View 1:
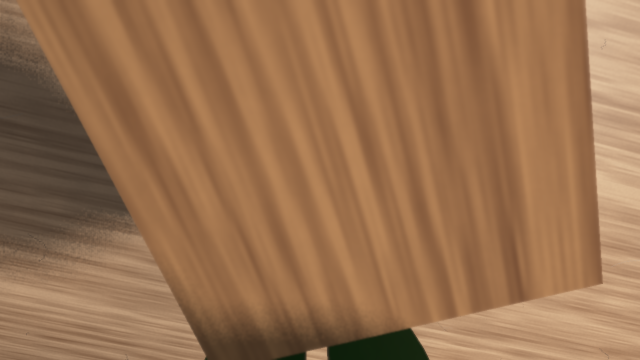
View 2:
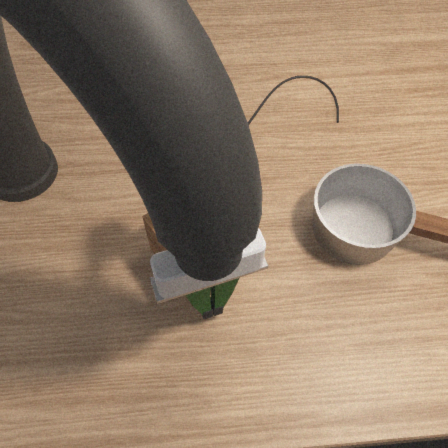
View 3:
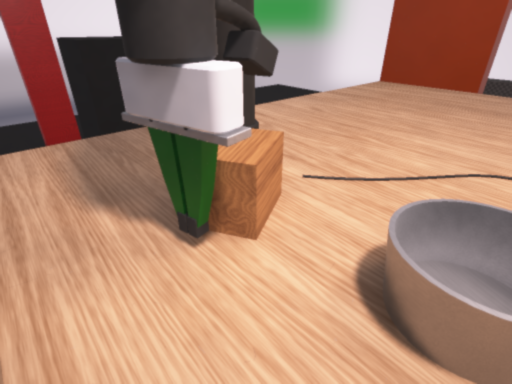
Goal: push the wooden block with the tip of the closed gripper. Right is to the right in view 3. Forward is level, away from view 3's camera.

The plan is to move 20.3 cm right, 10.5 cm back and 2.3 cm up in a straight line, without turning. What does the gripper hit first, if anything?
The pan
